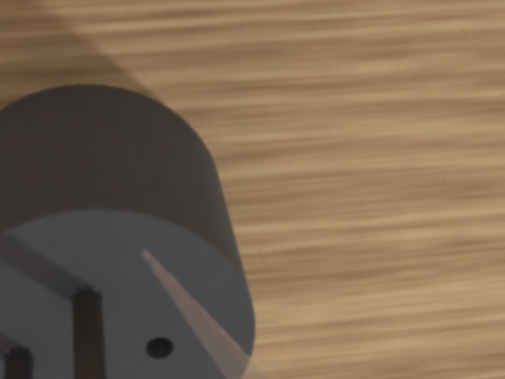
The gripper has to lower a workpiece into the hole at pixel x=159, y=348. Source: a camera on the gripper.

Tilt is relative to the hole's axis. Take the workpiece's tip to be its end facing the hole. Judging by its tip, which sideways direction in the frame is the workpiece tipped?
Left
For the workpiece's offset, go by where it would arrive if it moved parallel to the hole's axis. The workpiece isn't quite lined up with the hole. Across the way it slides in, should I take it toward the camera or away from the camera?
away
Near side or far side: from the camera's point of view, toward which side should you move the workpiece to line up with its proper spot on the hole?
Far side
